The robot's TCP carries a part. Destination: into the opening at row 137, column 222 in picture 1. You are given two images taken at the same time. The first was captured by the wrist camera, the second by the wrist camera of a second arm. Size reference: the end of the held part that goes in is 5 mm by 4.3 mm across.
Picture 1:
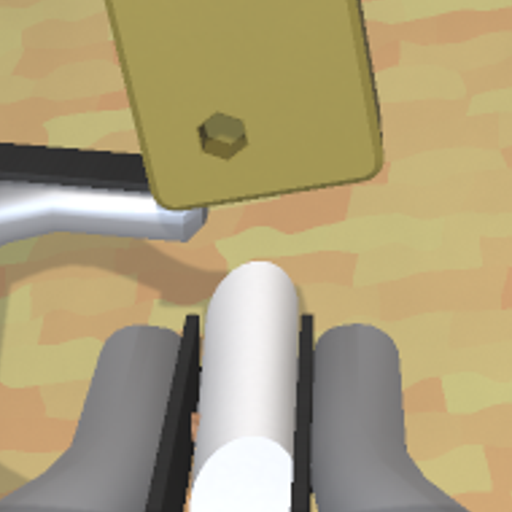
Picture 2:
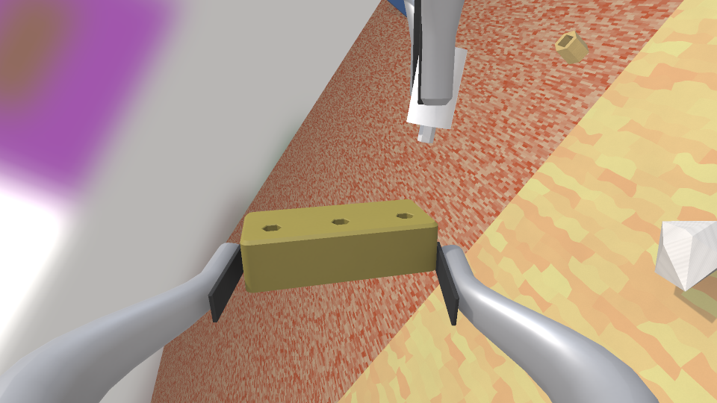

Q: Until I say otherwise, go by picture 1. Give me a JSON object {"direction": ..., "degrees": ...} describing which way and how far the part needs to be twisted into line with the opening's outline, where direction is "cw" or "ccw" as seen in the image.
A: {"direction": "ccw", "degrees": 22}
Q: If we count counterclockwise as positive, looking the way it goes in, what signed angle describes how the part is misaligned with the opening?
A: -22°
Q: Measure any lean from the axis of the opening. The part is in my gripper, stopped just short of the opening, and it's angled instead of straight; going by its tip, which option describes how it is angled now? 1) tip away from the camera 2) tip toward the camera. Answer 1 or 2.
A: 2
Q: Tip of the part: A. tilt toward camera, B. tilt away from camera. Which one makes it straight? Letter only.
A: B
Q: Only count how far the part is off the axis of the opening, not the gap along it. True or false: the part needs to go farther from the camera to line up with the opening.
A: False
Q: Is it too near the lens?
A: No
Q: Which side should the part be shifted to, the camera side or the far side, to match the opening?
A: The camera side, 5.7 mm.
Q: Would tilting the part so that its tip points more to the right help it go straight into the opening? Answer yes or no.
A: yes
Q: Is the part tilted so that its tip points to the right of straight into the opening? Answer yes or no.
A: no
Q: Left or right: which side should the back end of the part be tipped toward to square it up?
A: Left
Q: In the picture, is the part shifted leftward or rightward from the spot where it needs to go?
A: It's shifted rightward.
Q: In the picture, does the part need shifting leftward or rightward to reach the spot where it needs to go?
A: It needs shifting leftward.
